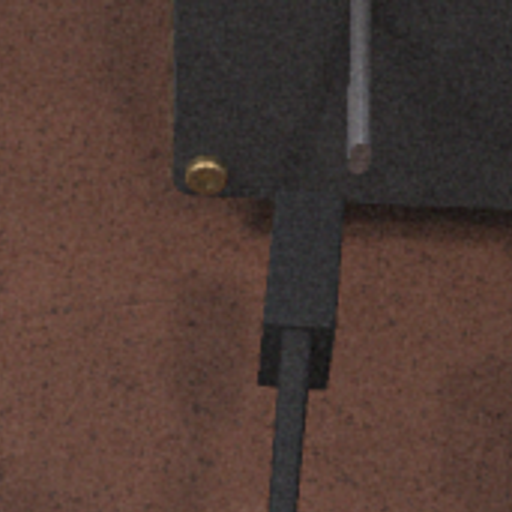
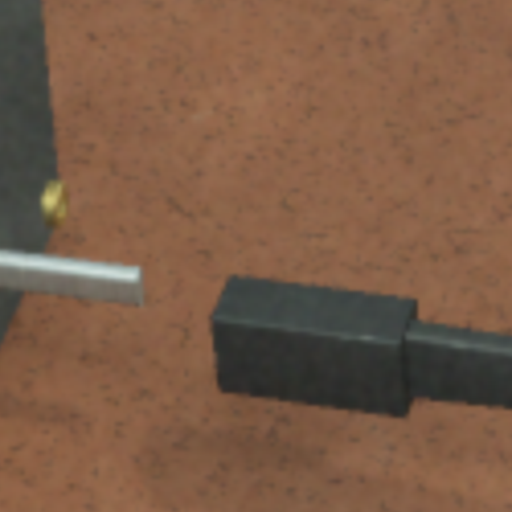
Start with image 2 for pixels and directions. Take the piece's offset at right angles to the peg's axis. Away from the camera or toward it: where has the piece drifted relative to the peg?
Toward it

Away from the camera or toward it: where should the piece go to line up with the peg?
Away from it

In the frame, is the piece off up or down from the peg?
down

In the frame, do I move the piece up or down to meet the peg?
up

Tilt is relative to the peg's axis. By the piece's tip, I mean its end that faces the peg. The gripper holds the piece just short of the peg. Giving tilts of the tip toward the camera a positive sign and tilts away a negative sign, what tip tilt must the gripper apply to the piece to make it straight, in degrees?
+3°

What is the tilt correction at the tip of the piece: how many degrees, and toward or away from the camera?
3° toward the camera
